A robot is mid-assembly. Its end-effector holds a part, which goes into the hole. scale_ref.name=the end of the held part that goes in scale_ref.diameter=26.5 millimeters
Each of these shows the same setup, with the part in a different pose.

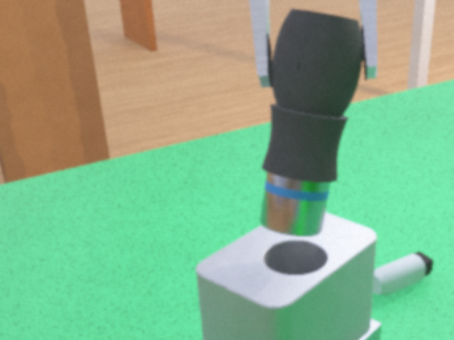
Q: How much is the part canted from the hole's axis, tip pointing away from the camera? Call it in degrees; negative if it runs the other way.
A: -14.8
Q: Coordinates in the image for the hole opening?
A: [295, 256]
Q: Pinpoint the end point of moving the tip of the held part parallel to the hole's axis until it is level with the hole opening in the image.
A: [291, 256]
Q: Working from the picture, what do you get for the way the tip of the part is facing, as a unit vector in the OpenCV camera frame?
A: [-0.16, 0.95, 0.28]
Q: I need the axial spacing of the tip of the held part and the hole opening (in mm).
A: 14.4

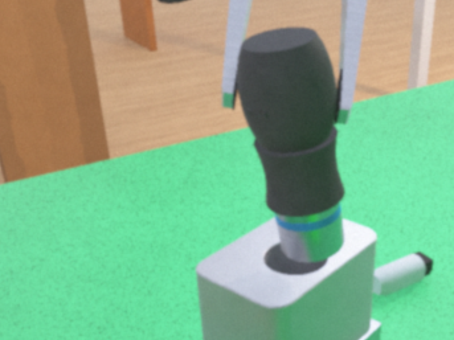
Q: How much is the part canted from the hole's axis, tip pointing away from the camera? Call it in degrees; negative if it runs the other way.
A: 2.3
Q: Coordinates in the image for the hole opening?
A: [295, 256]
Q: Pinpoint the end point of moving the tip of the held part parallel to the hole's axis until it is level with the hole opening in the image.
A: [313, 265]
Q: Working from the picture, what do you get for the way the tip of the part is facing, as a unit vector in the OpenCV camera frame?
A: [0.14, 0.82, 0.55]
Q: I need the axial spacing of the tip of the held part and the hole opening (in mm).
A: 10.6

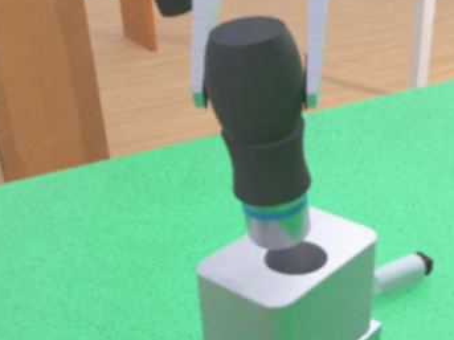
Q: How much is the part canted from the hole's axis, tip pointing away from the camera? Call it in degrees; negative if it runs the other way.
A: 6.6
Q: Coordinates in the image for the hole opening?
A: [295, 256]
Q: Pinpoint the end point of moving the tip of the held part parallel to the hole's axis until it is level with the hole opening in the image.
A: [280, 258]
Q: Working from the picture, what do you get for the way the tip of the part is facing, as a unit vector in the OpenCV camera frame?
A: [0.10, 0.78, 0.62]
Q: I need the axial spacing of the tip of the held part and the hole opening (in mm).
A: 13.9

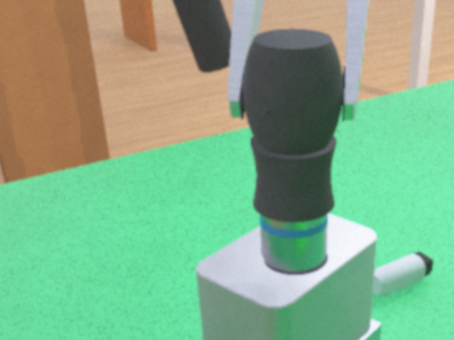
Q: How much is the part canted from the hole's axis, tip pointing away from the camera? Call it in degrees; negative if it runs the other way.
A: 0.0
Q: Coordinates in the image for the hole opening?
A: [295, 256]
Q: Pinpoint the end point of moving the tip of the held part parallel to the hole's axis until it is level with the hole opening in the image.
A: [294, 276]
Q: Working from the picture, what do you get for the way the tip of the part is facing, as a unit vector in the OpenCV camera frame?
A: [-0.01, 0.85, 0.52]
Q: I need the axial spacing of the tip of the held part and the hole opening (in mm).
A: 11.1
